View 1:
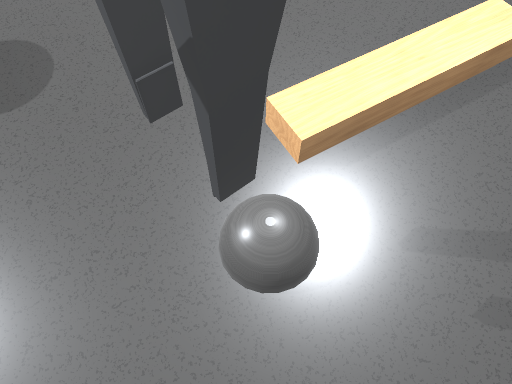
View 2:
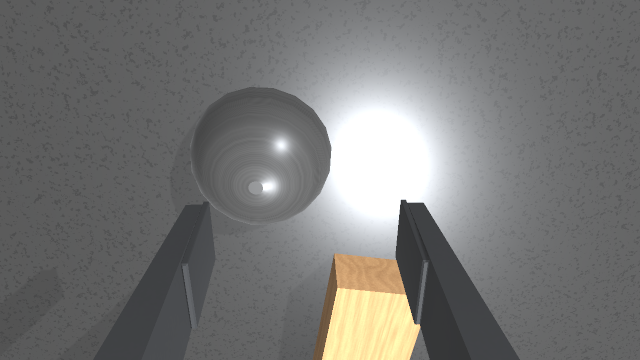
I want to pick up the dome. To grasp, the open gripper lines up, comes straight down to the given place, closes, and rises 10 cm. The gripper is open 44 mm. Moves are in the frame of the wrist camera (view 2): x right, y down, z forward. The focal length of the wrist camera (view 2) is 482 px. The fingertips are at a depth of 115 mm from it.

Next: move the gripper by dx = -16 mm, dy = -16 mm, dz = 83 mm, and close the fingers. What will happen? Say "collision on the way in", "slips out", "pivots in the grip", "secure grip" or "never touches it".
collision on the way in

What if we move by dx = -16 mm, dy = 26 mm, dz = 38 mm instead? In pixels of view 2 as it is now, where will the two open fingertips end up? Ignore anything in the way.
(187, 301) and (326, 299)

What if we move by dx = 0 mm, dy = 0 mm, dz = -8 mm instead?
(204, 234) and (403, 232)
